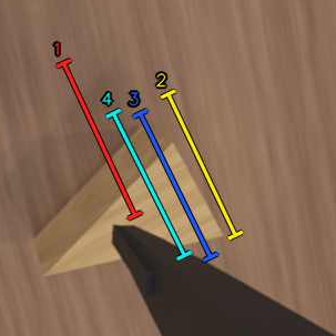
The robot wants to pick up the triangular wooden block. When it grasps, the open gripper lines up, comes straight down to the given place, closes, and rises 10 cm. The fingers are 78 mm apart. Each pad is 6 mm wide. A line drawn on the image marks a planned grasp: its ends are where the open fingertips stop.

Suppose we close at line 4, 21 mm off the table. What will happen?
It's held firmly, and lifts cleanly.
